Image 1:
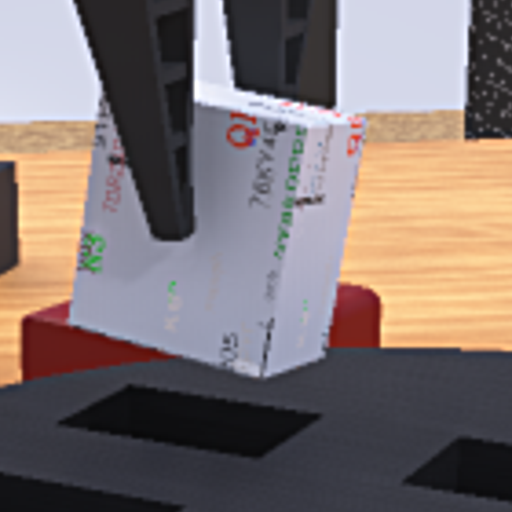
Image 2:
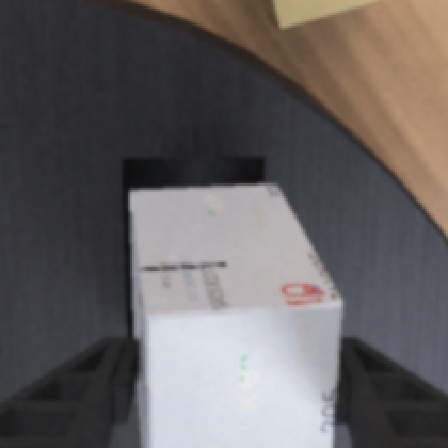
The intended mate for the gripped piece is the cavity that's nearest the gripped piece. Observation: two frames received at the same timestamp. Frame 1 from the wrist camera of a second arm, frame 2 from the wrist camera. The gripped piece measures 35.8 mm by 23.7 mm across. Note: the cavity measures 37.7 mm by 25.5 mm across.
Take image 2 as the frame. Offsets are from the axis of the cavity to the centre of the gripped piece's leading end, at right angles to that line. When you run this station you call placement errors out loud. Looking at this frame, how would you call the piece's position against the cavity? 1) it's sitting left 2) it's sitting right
2
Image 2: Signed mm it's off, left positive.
-1.5 mm
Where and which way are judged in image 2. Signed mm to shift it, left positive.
1.5 mm
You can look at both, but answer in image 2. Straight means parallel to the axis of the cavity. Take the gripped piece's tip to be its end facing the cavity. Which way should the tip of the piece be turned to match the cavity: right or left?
Right
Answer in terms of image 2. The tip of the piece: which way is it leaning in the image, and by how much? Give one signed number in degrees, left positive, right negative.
6.4°
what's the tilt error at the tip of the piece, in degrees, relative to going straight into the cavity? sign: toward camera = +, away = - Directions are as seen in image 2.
+7.0°
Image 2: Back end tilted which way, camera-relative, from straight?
Away from the camera.
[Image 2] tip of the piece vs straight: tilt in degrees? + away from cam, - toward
-7.0°
